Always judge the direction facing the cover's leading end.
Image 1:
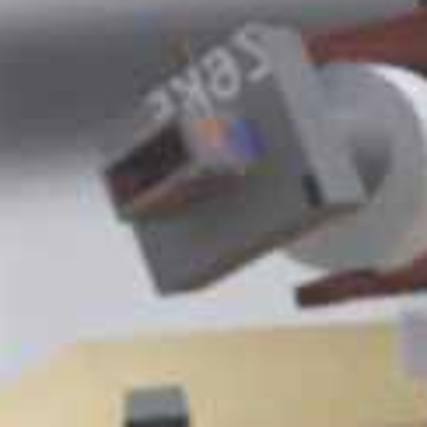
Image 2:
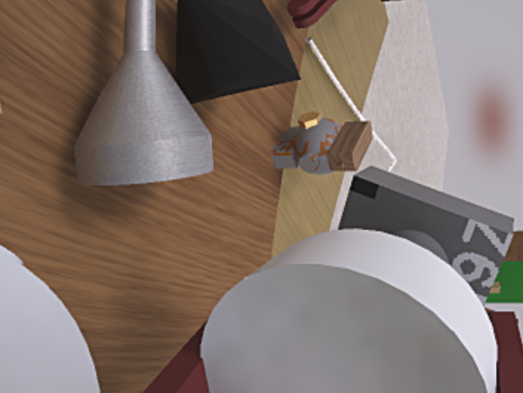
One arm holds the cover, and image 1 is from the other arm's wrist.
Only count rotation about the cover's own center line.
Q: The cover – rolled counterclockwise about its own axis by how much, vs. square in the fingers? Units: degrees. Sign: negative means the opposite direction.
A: +17

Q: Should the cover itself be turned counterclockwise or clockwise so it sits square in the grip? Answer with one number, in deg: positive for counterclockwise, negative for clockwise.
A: -17
